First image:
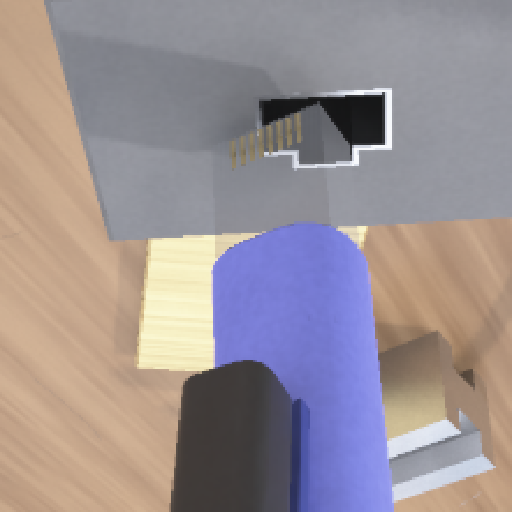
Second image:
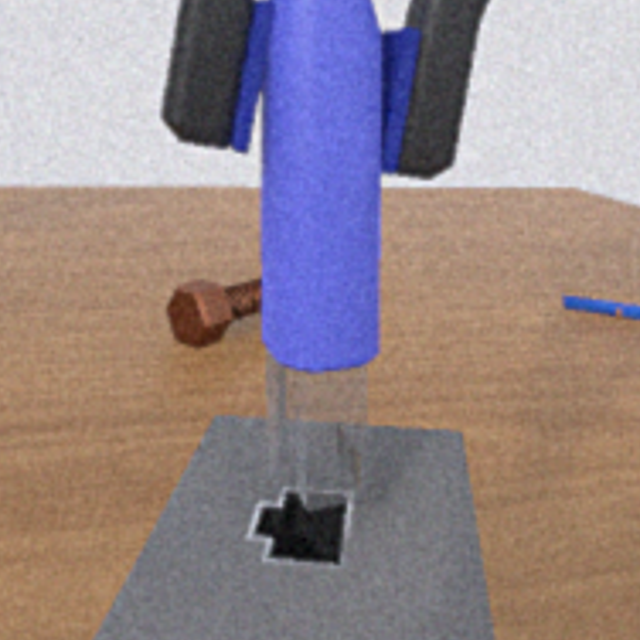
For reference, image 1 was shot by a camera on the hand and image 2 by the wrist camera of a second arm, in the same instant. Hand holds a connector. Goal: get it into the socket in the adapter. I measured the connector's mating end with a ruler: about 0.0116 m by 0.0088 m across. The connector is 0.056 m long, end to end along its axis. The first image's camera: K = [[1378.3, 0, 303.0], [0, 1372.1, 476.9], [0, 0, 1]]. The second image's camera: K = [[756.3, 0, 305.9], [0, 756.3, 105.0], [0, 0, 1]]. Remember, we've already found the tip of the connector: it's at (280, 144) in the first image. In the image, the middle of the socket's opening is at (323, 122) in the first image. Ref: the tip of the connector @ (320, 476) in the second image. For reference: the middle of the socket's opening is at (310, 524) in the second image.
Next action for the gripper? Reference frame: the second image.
Turn the connector 24 deg clockwise, as seen from its tail end. Shift the connector 1.0 mm to the left and 4.2 mm nearer to the camera. Then slide it straight in.
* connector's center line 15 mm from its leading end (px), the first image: (289, 267)
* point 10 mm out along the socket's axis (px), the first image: (328, 201)
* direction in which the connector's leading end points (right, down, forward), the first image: [-0.06, -0.87, 0.49]
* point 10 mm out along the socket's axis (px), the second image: (311, 433)
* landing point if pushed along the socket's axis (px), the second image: (319, 502)
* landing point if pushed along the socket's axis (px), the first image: (279, 121)
